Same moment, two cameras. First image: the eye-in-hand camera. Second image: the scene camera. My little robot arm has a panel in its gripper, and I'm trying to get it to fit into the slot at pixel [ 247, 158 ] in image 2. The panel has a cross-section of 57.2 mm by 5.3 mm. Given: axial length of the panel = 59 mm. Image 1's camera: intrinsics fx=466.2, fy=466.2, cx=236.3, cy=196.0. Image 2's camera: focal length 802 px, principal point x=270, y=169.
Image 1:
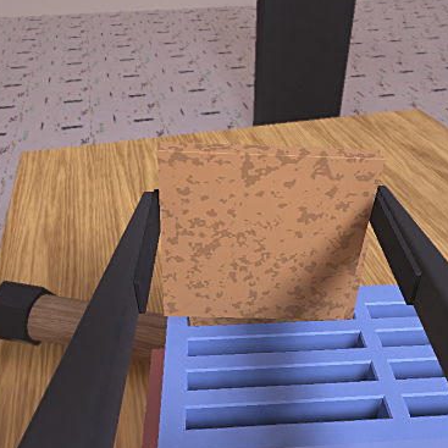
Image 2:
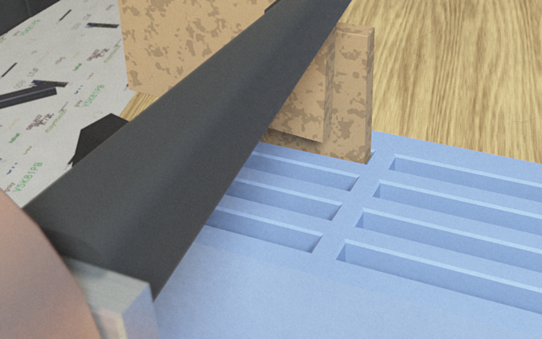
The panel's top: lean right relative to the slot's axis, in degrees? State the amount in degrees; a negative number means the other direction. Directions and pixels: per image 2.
2.4

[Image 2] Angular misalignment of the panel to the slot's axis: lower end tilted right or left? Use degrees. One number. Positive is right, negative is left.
-2.4

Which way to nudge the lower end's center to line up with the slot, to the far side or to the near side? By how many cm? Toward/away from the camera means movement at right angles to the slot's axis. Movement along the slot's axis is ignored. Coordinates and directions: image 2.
Near side, 0.65 cm

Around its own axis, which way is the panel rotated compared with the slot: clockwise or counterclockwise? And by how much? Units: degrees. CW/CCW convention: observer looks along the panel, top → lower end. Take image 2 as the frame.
Clockwise, 2.2°

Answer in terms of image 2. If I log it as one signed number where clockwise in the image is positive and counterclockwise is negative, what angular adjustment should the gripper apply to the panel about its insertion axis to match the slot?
-2.2°

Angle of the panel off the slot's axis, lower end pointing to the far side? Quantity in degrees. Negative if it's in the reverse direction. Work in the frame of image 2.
1.2

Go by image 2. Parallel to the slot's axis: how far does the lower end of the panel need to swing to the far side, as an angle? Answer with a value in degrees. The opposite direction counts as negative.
-1.2
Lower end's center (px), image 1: x=254, y=312
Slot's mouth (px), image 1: x=275, y=342
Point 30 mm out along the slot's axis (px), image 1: x=281, y=275
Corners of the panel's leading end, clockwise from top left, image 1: x=165, y=304, x=339, y=307, x=343, y=320, x=164, y=316
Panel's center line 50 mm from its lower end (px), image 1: x=268, y=179
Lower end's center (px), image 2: x=225, y=110
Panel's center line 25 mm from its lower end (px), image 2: x=222, y=21
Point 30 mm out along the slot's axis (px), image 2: x=240, y=55
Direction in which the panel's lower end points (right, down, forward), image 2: [0.00, 0.81, 0.59]
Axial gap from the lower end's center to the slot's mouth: 1.14 cm
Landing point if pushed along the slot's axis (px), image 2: x=229, y=146
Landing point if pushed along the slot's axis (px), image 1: x=253, y=335

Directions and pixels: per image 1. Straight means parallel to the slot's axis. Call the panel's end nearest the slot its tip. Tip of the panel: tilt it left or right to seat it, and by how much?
Right by 2.6°

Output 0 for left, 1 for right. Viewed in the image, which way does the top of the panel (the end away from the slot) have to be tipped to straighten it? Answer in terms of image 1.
0
